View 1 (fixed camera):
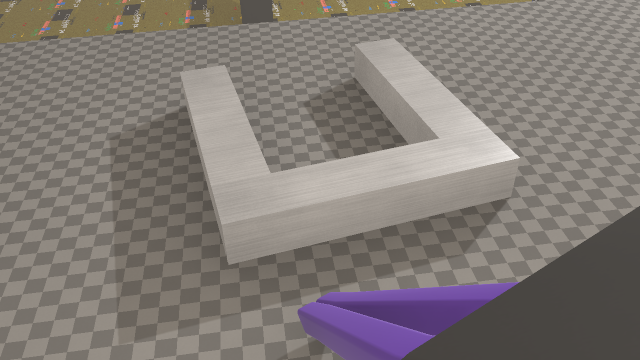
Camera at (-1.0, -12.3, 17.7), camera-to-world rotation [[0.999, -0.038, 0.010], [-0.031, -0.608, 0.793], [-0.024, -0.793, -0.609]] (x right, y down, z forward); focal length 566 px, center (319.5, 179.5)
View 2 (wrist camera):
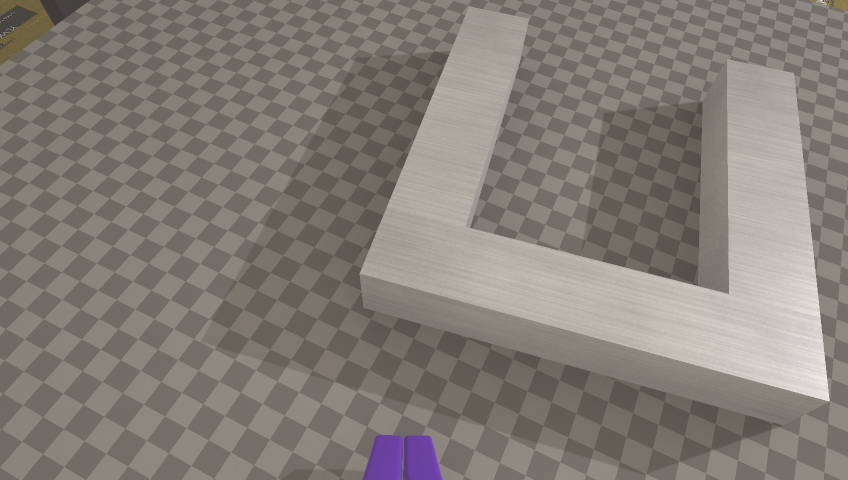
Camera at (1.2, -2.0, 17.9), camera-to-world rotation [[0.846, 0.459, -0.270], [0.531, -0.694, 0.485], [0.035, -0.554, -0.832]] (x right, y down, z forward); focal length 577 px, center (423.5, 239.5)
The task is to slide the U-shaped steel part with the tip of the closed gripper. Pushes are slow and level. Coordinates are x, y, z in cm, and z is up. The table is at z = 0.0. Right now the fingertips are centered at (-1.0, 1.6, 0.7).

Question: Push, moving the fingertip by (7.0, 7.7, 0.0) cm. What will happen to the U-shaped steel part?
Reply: It slides, and turns counterclockwise by about 10° (seen from above).

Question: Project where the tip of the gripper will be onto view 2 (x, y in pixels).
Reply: (719, 362)

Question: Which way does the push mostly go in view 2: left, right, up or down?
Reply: right

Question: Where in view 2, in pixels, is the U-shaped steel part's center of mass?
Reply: (594, 206)

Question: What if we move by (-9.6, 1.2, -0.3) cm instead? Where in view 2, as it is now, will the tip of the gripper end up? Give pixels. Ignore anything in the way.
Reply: (189, 266)

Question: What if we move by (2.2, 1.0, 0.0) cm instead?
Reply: (489, 462)

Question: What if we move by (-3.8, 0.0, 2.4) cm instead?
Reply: (287, 351)
